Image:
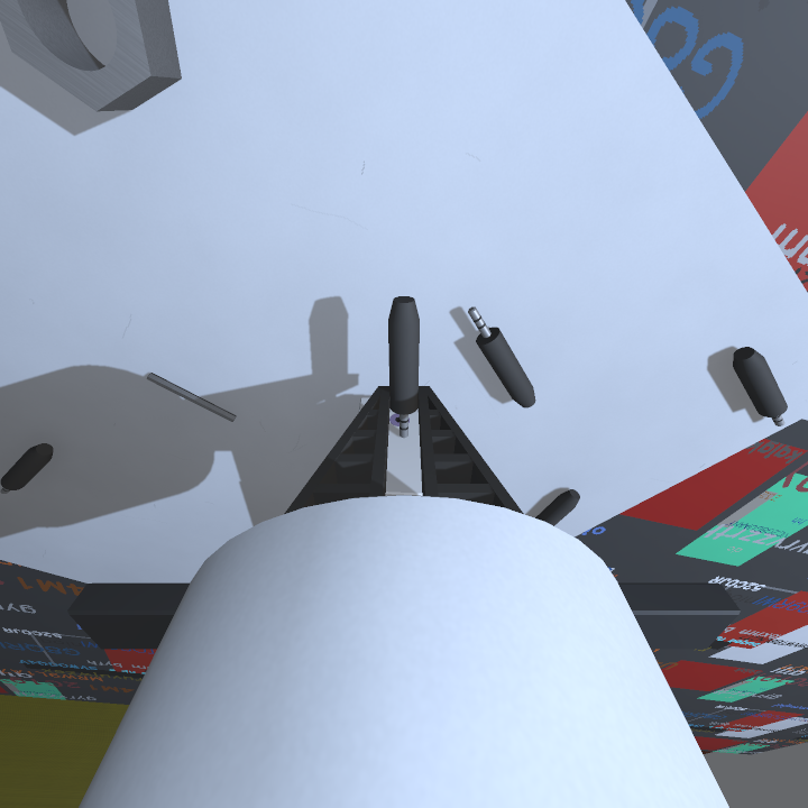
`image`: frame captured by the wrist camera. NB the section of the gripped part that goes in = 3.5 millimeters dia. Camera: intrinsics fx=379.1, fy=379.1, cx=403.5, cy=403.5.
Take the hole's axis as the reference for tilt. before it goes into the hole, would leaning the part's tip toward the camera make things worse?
yes

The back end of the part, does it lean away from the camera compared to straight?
Yes

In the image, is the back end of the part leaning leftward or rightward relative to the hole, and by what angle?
Leftward, 4°

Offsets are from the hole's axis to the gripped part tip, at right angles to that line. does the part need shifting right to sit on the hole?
no

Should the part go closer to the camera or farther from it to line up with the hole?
Farther
